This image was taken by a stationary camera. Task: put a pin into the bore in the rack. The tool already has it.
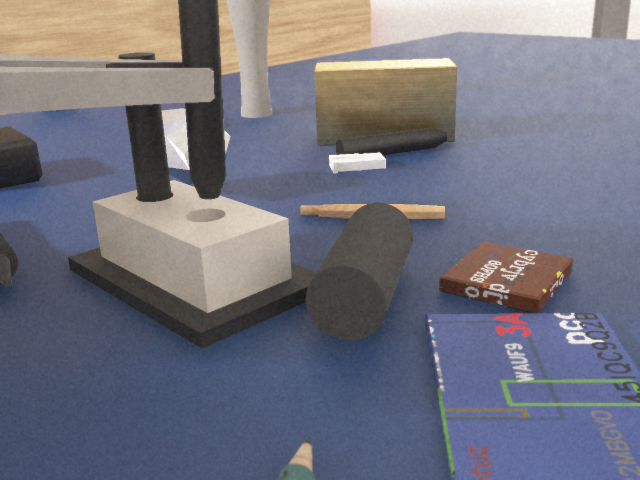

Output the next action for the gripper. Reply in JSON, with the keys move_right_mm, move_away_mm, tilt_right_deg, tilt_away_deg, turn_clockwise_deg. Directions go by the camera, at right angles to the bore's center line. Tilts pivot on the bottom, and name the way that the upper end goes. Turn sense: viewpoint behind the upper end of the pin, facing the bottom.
{"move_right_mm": -1.8, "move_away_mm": -3.1, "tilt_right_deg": -2, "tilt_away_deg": 0, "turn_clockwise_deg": 0}
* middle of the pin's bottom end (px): [209, 196]
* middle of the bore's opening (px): [205, 215]
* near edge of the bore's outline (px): [206, 221]
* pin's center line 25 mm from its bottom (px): [204, 117]
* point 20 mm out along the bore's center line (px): [199, 152]
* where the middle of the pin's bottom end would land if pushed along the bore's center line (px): [210, 211]
